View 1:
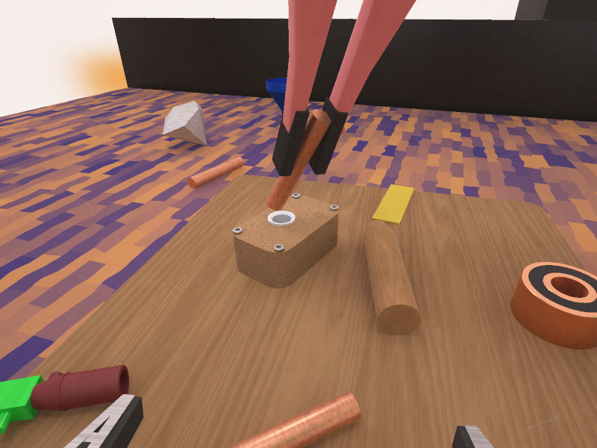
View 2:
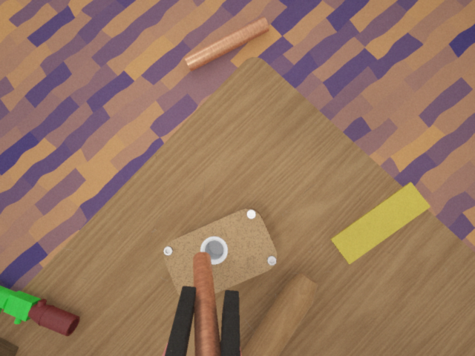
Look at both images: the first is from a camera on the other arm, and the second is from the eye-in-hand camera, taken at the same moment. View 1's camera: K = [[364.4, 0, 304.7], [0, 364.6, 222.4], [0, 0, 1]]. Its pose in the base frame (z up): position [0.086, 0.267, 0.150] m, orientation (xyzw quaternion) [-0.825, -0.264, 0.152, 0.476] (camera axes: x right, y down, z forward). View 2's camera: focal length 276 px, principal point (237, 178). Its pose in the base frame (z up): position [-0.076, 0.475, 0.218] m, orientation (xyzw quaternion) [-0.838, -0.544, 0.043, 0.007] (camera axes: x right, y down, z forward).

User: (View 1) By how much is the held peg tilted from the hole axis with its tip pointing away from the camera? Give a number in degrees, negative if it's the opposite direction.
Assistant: 19

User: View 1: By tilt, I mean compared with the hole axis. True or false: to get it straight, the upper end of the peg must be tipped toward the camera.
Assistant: False

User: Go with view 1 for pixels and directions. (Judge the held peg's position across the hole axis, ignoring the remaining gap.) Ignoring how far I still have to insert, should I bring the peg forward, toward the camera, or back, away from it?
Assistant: I should bring it back.

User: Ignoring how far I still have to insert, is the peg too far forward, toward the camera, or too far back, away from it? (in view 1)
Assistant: It's too far forward.

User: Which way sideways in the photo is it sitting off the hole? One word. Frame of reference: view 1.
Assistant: left

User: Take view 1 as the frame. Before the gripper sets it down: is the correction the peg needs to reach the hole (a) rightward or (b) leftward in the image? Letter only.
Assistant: a

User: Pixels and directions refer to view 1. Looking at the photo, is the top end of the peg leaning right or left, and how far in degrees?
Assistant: Right, 23°

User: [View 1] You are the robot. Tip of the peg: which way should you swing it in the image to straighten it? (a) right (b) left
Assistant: a

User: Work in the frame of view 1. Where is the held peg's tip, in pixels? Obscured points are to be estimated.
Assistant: (274, 204)

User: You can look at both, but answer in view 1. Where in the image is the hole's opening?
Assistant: (281, 217)

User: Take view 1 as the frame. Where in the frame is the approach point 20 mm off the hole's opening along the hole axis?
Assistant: (280, 190)

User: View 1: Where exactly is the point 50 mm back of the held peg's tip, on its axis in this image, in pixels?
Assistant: (306, 145)

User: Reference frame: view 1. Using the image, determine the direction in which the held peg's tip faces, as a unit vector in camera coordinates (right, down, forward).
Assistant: [-0.41, 0.62, 0.67]

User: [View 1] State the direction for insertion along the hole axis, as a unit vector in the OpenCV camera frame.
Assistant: [0.00, 0.87, 0.50]

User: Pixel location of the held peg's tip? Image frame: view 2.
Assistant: (201, 258)

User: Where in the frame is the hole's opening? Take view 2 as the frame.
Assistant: (214, 250)

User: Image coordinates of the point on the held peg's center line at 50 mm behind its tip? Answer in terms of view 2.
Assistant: (206, 327)

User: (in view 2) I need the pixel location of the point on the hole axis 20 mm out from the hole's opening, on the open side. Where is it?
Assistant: (209, 257)

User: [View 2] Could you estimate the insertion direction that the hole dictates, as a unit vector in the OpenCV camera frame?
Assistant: [0.06, 0.06, 1.00]

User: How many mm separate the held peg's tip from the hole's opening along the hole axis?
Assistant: 13 mm

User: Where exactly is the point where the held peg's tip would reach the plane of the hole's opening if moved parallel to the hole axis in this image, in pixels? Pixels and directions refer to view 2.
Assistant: (205, 254)

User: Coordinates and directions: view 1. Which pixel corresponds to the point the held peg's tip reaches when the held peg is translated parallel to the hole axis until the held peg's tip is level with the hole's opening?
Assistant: (275, 221)

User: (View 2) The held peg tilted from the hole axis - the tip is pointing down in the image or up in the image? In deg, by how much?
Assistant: up, 26°

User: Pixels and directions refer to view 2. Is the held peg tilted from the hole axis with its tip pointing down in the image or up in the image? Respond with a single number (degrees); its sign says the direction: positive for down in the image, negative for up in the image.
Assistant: -26
